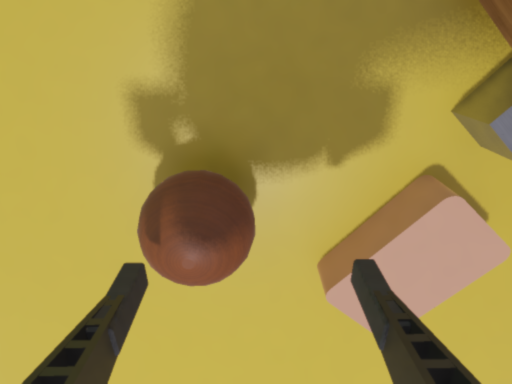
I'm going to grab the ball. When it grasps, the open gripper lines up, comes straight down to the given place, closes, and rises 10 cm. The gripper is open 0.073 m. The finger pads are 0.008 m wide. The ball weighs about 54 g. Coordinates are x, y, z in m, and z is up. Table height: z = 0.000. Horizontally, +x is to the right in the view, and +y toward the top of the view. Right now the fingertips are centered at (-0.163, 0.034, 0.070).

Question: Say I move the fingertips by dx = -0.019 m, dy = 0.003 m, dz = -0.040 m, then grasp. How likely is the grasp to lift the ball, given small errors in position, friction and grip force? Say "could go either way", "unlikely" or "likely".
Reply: likely

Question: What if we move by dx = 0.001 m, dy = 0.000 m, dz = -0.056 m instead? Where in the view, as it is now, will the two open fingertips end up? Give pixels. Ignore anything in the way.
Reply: (181, 200) and (322, 198)

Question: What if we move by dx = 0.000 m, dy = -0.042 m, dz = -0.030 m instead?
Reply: (177, 298) and (322, 295)

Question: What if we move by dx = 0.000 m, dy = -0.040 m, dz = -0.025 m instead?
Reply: (175, 303) and (325, 300)

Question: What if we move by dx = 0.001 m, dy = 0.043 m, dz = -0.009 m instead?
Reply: (137, 149) and (364, 146)

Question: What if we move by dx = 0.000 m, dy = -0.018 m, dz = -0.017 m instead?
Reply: (165, 279) and (334, 276)

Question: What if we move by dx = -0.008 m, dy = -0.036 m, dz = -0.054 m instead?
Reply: (171, 258) and (300, 256)
